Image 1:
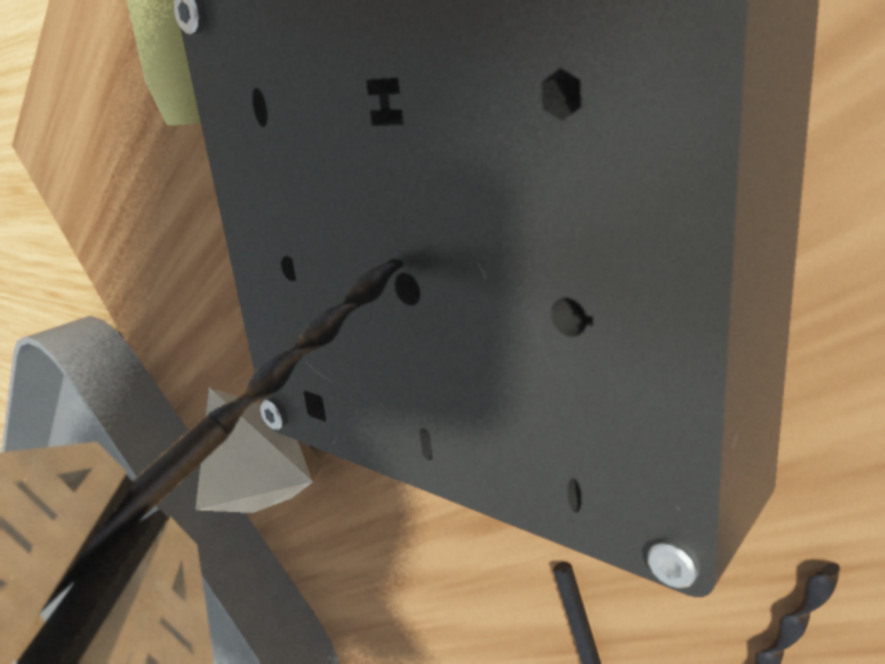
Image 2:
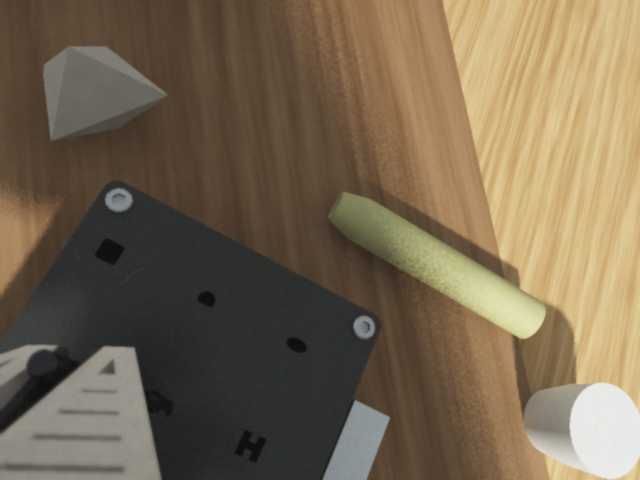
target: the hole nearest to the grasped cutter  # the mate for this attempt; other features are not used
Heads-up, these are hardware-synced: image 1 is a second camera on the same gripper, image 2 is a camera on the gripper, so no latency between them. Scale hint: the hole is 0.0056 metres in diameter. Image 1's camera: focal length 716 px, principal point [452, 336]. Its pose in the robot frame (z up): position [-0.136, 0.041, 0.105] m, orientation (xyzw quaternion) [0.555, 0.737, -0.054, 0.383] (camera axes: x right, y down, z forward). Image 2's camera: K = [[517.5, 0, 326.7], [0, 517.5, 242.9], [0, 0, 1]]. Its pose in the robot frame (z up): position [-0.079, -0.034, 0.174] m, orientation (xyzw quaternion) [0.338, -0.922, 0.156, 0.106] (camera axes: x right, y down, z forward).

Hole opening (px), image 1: [407, 289]
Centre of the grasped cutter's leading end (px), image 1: [395, 263]
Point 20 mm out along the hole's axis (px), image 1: [312, 331]
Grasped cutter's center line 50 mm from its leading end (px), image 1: [135, 501]
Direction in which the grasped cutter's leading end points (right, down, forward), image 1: [0.58, -0.62, 0.52]
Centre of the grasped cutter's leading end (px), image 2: [169, 408]
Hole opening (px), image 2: [152, 401]
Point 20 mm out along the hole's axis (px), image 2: [150, 407]
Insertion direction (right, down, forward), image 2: [-0.30, 0.22, 0.93]
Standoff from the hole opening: 1.6 mm
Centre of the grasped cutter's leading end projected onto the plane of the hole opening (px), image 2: [169, 407]
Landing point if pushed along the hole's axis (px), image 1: [402, 261]
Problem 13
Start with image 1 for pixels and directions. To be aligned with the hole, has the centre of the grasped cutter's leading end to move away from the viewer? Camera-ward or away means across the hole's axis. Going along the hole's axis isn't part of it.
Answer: Yes
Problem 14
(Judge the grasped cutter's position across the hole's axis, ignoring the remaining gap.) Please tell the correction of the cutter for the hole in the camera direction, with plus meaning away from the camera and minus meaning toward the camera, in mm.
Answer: +1.5 mm
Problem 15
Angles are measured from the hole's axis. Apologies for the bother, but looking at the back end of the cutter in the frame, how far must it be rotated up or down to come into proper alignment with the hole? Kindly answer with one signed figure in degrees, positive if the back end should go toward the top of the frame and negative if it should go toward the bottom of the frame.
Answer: +17°
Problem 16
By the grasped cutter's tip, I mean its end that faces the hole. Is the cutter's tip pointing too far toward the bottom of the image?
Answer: No
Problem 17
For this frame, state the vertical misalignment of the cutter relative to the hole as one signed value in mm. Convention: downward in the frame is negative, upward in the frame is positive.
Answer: +4.4 mm
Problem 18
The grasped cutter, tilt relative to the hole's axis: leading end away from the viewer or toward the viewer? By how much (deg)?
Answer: Toward, 10 deg
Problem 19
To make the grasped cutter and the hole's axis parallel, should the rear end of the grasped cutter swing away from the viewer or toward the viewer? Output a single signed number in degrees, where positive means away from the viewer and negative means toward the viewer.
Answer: -10
